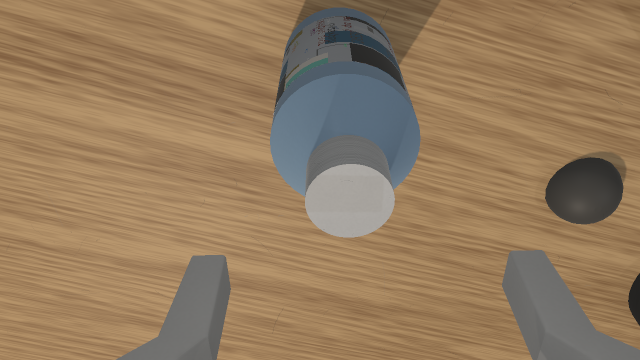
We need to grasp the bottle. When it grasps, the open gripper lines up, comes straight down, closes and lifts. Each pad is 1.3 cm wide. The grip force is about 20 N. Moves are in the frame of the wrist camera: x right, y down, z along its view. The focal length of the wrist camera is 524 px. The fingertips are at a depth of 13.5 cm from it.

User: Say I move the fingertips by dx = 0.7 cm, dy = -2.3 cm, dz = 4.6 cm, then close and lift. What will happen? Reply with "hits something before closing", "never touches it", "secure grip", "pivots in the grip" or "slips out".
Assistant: secure grip

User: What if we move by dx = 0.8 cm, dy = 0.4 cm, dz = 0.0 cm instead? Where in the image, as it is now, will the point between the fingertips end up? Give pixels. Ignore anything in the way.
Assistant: (395, 287)

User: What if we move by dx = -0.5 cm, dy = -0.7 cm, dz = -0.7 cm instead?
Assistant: (346, 247)
